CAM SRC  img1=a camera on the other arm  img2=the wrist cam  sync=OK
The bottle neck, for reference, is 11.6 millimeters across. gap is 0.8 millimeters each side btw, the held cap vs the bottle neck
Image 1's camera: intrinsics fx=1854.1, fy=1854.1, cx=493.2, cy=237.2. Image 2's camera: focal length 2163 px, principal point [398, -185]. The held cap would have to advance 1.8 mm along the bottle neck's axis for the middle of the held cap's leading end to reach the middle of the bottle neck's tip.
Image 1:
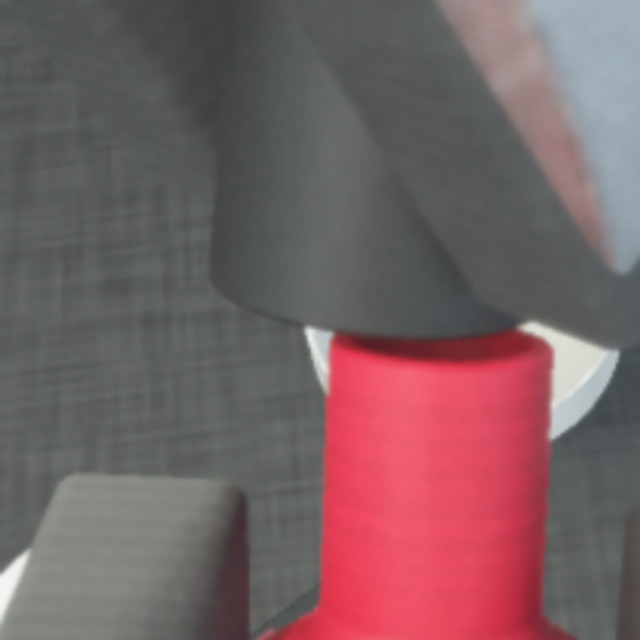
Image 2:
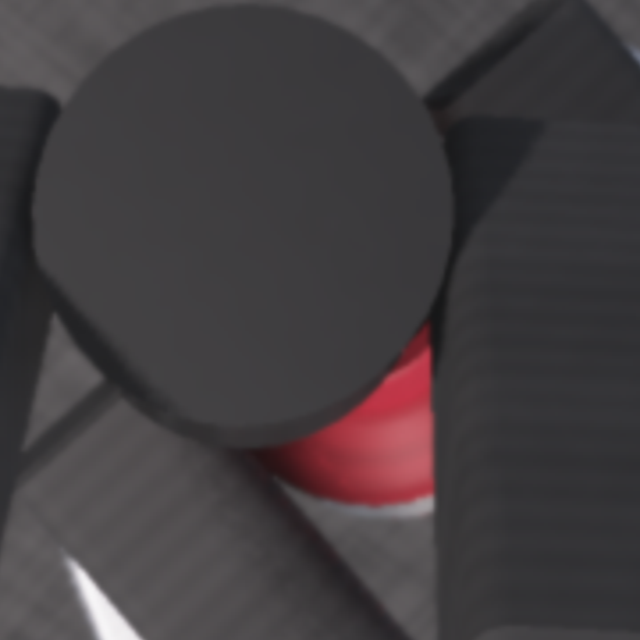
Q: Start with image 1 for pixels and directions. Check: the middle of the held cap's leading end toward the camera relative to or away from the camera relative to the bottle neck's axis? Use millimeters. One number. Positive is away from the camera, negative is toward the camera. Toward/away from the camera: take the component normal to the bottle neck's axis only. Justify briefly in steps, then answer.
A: Leading end at [376, 291], bottle neck at [441, 340]
Gap along the axis ≈ 1.8 mm
Pushed straight on, it lands at [375, 324]
Its miss has a component of 14.1 px away from the camera
Scale that way ≈ 4.06 px/mm
Offset = 14.1 / 4.06 = 3.5 mm
Final answer: 3.5
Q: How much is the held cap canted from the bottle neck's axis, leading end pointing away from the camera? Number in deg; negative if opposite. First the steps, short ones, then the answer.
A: Leading end at [376, 291]
10 mm back along its center line: [395, 105]
If it were straight, that would be at [383, 102]
The difference has a component of 1.3 px toward the camera
At about 1.76 px/mm, that's 1.3 / 1.76 = 0.7 mm
Its rear end leans asin(0.7 / 10) = 4° that way, so its leading end points away from the camera
Final answer: 4
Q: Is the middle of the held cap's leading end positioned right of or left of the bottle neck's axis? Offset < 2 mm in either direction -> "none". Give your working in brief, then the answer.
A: Leading end at [376, 291], bottle neck at [441, 340]
Gap along the axis ≈ 1.8 mm
Pushed straight on, it lands at [375, 324]
Its miss has a component of 66.9 px left
Scale that way ≈ 19.24 px/mm
Offset = 66.9 / 19.24 = 3.5 mm
Final answer: Left
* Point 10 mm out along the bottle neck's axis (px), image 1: [449, 146]
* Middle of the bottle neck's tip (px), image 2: [349, 270]
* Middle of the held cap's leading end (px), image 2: [248, 264]
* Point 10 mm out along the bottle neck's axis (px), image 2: [335, 241]
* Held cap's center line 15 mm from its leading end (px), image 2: [245, 219]
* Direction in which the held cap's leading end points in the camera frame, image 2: [-0.05, 0.33, 0.94]
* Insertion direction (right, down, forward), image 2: [0.04, 0.34, 0.94]
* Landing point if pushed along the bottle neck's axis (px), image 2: [252, 269]
